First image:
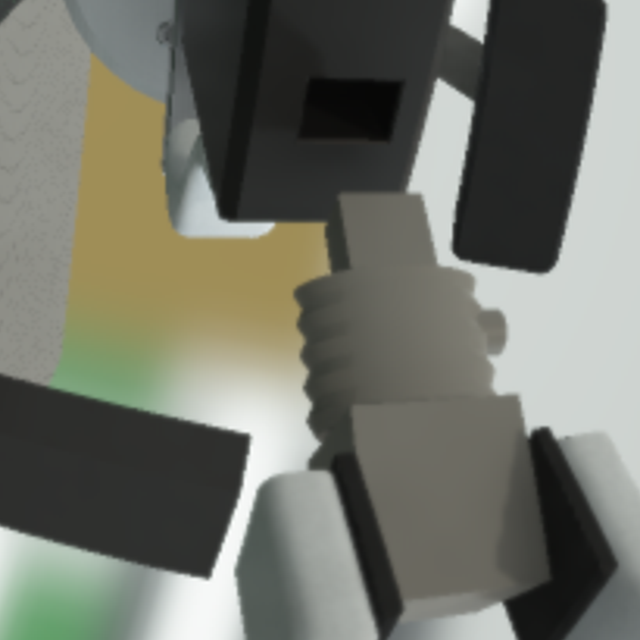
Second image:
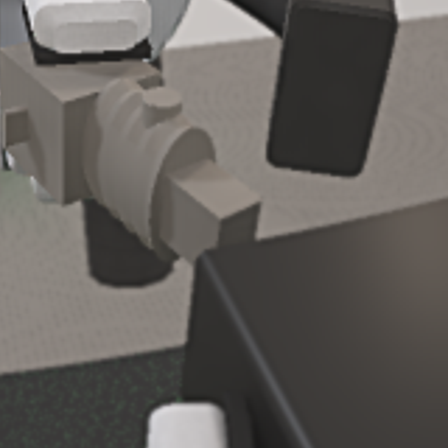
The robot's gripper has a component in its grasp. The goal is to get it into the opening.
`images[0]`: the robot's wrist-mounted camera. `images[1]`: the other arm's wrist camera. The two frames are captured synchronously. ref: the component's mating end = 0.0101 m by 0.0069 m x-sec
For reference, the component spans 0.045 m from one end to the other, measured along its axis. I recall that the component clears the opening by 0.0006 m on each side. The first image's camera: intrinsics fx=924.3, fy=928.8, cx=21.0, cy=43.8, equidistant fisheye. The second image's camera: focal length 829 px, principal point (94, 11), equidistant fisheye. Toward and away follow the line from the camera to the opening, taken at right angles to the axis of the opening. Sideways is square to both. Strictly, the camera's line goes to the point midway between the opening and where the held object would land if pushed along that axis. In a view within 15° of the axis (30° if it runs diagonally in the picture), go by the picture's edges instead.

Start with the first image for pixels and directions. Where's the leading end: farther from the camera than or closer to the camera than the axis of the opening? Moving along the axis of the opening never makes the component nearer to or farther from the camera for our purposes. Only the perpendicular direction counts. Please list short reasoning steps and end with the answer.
The first image: leading end at (372, 209), opening at (350, 112)
The second image: leading end at (236, 241), opening at (321, 281)
Let g be the gap along the axis, d the offset away from the first image's camera, and s the offset to the right in the first image
s ≈ -2.2 mm
In the first image it looks 11.1 mm out along the axis: 0.58 g + 0.81 d + 0.01 s = 11.1
In the second image it looks 9.8 mm out along the axis: 0.79 g + 0.55 d + 0.26 s = 9.8
Solving: g = 7.1 mm, d = 8.6 mm
So: Farther
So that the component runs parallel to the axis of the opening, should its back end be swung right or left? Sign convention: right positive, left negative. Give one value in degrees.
10
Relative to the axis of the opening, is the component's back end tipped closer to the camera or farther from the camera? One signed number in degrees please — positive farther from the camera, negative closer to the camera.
17
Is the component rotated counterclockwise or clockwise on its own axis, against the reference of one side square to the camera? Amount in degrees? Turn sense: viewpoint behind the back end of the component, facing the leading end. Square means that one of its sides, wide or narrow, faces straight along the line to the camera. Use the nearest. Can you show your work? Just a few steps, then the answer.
Across its leading end, its midline runs from (332, 209) to (410, 208)
Square to the camera, that would run from (331, 218) to (412, 199)
So it's rolled about 22° clockwise
So: 22° clockwise
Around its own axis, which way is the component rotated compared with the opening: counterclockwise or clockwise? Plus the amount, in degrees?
1° counterclockwise
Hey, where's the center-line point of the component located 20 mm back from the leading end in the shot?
(400, 370)
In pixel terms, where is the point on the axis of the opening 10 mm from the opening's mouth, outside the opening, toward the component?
(373, 161)
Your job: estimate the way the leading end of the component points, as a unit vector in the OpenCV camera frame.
[0.05, -0.73, 0.68]
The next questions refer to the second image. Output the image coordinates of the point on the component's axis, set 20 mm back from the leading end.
(139, 163)
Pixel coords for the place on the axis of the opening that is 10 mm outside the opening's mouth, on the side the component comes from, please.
(287, 231)
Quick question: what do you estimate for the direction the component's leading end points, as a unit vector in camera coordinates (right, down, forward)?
[0.55, 0.35, -0.76]
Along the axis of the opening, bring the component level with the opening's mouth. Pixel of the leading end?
(259, 279)
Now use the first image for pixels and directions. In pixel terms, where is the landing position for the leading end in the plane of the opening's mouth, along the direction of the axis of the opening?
(357, 172)
